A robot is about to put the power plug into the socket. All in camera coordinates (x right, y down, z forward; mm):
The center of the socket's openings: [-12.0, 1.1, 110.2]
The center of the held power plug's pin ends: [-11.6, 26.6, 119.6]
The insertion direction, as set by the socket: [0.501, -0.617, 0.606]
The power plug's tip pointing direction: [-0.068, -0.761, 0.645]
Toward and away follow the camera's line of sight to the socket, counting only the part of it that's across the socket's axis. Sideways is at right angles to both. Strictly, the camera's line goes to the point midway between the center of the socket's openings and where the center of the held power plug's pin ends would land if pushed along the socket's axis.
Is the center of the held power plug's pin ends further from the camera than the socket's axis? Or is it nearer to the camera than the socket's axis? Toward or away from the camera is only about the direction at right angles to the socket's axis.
further
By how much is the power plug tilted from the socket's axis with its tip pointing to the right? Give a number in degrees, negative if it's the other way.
-32
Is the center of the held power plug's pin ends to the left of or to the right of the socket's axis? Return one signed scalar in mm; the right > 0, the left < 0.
16.5
